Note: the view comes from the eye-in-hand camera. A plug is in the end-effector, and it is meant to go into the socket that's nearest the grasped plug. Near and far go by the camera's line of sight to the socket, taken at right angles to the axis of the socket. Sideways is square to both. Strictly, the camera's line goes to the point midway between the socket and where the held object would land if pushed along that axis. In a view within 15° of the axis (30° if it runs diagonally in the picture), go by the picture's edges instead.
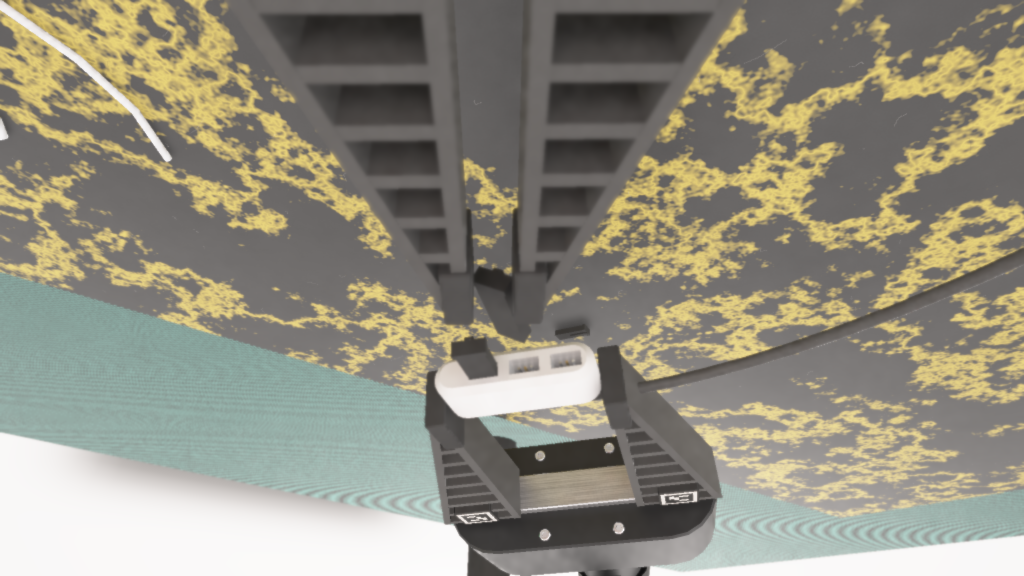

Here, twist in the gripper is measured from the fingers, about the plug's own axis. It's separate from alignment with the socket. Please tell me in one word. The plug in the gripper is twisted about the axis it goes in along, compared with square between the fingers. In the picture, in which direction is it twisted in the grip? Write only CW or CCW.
CW
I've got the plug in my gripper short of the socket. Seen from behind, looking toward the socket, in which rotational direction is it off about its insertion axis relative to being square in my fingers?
Clockwise
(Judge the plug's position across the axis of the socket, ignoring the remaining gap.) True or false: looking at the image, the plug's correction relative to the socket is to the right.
False
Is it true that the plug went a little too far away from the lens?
Yes
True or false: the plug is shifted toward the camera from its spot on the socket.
False
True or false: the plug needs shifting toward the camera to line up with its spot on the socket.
True
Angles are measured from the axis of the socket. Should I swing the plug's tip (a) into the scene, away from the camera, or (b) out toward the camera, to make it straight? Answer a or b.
a
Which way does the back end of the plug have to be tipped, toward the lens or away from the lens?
Toward the lens
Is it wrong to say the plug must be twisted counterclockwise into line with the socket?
No
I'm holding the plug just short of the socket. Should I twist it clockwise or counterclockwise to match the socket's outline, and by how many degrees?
Counterclockwise, 30.6 degrees.
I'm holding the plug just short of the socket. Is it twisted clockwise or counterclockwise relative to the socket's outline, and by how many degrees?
Clockwise, 30.6 degrees.
